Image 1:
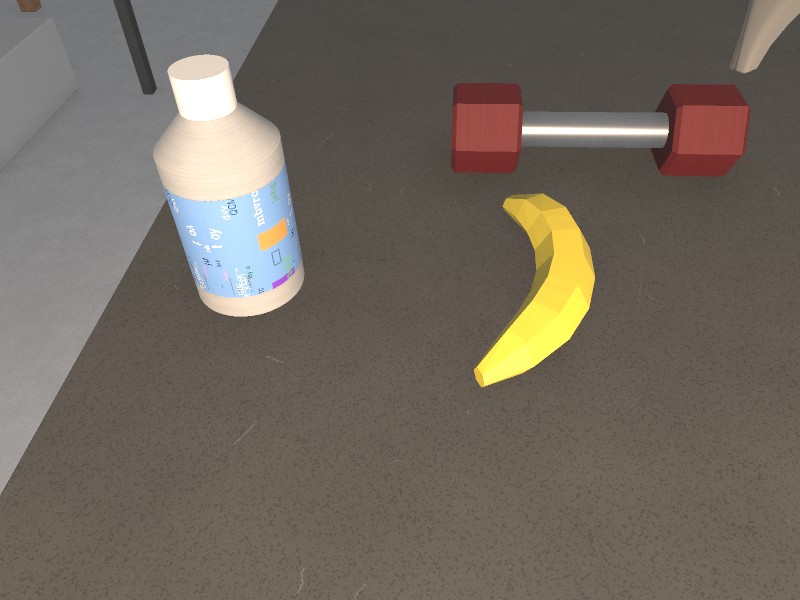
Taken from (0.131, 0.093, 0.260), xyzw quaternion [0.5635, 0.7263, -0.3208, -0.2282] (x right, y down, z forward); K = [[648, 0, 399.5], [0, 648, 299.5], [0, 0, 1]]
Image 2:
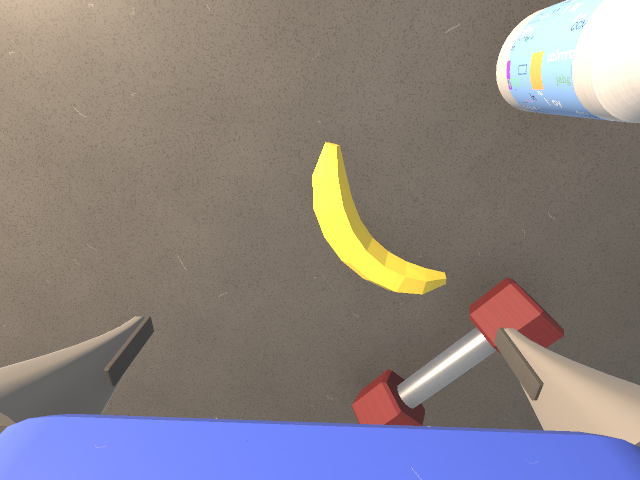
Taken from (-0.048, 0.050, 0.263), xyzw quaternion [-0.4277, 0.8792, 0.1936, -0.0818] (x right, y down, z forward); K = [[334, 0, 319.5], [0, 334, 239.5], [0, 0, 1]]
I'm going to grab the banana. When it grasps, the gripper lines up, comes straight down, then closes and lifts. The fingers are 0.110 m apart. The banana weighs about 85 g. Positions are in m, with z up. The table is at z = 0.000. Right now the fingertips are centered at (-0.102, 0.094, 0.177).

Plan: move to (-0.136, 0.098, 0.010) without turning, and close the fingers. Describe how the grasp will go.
It's held firmly, and lifts cleanly.
